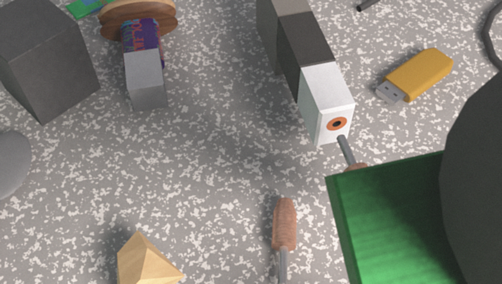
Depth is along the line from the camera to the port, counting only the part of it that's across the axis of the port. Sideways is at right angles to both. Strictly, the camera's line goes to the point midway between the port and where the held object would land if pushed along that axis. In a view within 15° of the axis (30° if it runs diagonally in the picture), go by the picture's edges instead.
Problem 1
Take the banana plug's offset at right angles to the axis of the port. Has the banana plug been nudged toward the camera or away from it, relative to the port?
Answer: Toward it

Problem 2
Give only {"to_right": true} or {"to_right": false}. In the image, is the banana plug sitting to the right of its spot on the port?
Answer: {"to_right": false}
